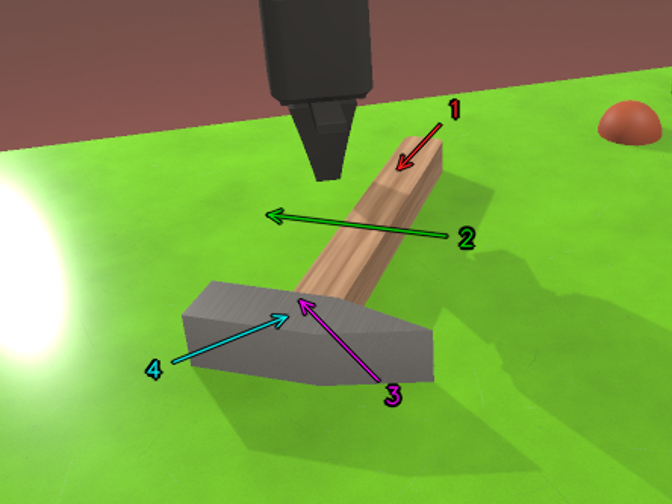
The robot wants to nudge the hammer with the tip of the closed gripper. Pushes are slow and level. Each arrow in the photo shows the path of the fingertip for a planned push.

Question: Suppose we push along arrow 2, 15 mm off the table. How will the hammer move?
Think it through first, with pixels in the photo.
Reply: The push goes from (446, 236) to (268, 214).
In the photo, it goes mostly left.
The center of mass is at (302, 321). Projected to the push's height, it's at (302, 316).
The push's line passes above the center of mass.
Pushing left, above the center of mass, turns it counterclockwise.
Answer: It slides, and turns counterclockwise by about 40° (seen from above).
